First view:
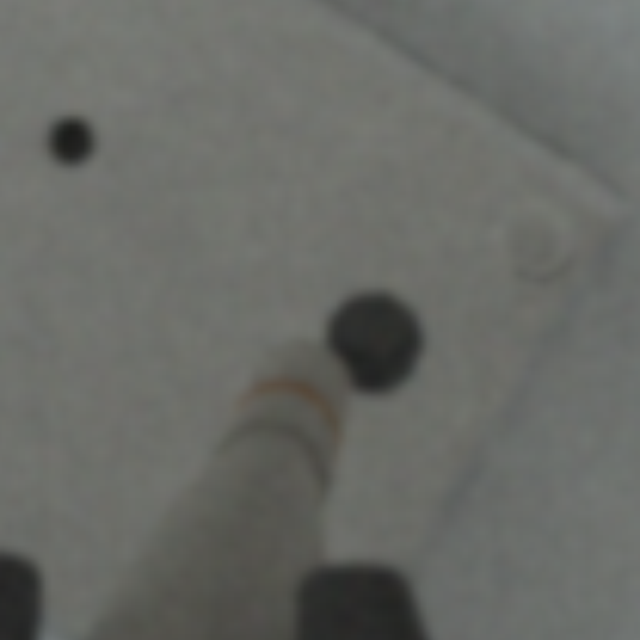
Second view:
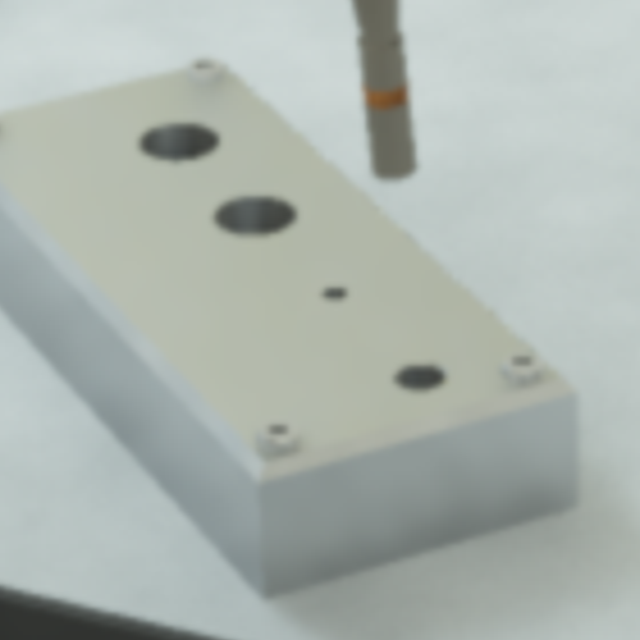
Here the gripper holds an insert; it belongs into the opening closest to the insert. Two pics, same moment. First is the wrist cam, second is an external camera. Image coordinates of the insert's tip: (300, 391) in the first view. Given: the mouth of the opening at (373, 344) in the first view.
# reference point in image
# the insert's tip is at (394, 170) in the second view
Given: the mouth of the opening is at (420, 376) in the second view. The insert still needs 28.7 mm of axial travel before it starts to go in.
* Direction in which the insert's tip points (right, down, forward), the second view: [0.07, 0.89, 0.44]
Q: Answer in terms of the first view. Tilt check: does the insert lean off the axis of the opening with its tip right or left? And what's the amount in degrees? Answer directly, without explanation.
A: Right, 4°
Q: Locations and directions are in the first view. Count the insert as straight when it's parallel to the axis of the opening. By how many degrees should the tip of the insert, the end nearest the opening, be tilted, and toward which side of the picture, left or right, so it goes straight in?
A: 4° to the left
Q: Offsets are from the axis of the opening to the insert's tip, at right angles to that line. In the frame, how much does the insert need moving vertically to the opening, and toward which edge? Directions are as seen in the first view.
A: 2.1 mm, toward the bottom edge
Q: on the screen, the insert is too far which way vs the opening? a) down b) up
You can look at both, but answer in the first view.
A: b
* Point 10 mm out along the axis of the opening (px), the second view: (419, 310)
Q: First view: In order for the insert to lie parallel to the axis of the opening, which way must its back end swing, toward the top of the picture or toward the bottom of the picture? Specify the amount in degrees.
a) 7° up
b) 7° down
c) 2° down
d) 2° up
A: d
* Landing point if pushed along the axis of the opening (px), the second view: (398, 361)
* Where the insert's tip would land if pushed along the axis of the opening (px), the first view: (308, 312)
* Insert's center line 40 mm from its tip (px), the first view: (219, 616)
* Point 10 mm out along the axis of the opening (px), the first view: (375, 370)
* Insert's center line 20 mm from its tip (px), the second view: (379, 33)
